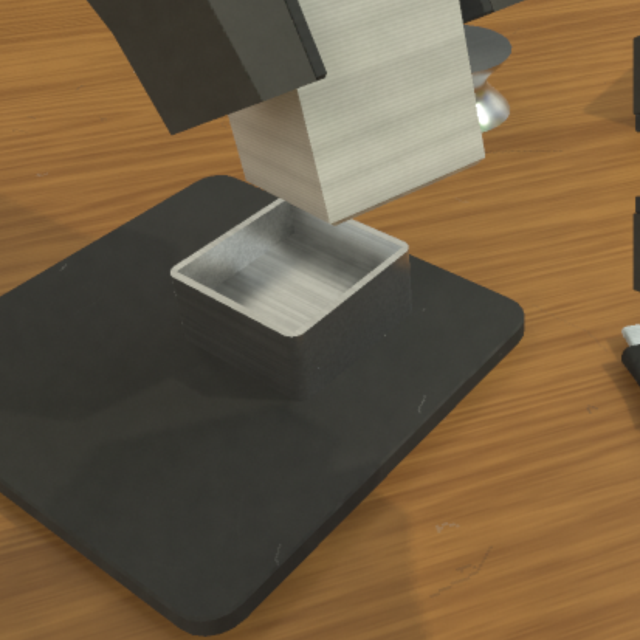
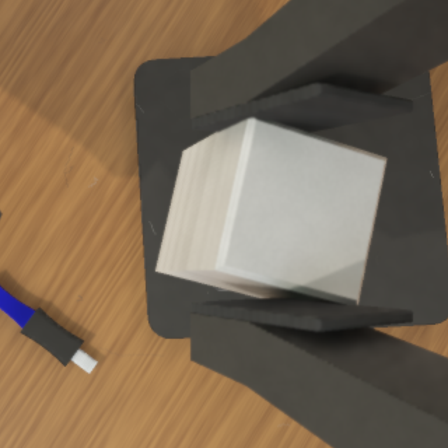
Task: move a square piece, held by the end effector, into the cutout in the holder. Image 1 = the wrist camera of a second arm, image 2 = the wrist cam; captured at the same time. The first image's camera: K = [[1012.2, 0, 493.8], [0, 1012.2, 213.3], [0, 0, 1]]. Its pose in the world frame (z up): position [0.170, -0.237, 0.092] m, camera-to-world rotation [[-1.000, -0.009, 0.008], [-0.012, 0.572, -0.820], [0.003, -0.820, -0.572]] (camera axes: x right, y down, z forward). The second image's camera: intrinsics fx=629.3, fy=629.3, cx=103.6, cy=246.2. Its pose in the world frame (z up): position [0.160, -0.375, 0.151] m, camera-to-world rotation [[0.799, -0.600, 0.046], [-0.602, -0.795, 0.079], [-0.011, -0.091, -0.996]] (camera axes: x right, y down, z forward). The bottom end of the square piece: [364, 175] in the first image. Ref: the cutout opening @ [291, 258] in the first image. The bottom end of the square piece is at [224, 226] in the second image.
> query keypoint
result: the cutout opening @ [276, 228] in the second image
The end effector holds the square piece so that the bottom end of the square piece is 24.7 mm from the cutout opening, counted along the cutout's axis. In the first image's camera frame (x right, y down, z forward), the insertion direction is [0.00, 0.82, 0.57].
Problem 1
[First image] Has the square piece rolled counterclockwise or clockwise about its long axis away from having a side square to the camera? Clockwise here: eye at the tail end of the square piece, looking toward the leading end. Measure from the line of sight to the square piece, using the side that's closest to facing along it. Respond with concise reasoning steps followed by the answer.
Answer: Across its leading end, its midline runs from [293, 204] to [430, 148]
Square to the camera, that would run from [284, 192] to [443, 158]
So it's rolled about 27° counterclockwise
Answer: Counterclockwise
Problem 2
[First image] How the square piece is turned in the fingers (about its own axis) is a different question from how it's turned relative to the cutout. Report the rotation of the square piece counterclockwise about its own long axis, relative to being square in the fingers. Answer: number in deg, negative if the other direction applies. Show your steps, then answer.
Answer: Across its leading end, its midline runs from [293, 204] to [430, 148]
Square in the fingers, that would run from [305, 208] to [417, 145]
So it's rolled about 14° clockwise
Answer: -14
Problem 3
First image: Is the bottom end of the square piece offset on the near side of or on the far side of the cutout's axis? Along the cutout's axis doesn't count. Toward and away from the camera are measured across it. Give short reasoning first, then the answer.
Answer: The first image: leading end at [364, 175], cutout at [291, 258]
The second image: leading end at [224, 226], cutout at [276, 228]
Let g be the gap along the axis, d the offset away from the first image's camera, and s the offset to the right in the first image
s ≈ 14.2 mm
In the first image it looks 11.9 mm out along the axis: 0.8 g + 0.6 d - 0.03 s = 11.9
In the second image it looks -5.6 mm across the axis (down is positive): 0.91 d + 0.42 s = -5.6
Solving: g = 24.9 mm, d = -12.7 mm
Answer: Near side
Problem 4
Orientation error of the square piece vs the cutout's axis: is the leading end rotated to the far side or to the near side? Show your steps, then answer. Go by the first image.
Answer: If it were straight, the square piece would be seen about 58° from end-on
It's seen about 69° from end-on
Its tail end leans 69 - 58 = 11° to the far side, so its leading end points to the near side
Answer: Near side
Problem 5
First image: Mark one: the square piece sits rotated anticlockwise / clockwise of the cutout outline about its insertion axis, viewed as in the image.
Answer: clockwise
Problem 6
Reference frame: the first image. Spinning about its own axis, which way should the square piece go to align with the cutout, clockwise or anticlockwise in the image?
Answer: It should go anticlockwise.
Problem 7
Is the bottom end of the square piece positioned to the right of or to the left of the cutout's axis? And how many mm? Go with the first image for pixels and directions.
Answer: Right, 14.2 mm
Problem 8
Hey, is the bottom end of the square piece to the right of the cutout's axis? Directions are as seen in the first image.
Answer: Yes
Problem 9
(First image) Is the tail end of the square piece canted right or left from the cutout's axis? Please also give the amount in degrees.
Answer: Left, 7°
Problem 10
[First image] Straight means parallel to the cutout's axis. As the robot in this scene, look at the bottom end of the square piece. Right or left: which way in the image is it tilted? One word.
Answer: right
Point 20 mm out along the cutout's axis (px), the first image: [278, 168]
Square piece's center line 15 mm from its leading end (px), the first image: [345, 89]
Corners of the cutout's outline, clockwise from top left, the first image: [176, 271], [289, 197], [402, 247], [293, 332]
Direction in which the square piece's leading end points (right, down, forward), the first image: [0.15, 0.90, 0.41]
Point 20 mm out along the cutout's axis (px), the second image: [297, 219]
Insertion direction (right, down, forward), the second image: [0.01, 0.09, 1.00]
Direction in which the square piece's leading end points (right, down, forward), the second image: [-0.22, 0.04, 0.97]
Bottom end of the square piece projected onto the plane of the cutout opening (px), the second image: [208, 237]
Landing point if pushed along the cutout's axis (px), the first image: [374, 291]
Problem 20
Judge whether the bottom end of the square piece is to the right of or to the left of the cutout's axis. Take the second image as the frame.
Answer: Left
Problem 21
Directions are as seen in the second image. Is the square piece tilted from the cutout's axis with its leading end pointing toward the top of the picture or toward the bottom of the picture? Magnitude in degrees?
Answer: Up, 3°
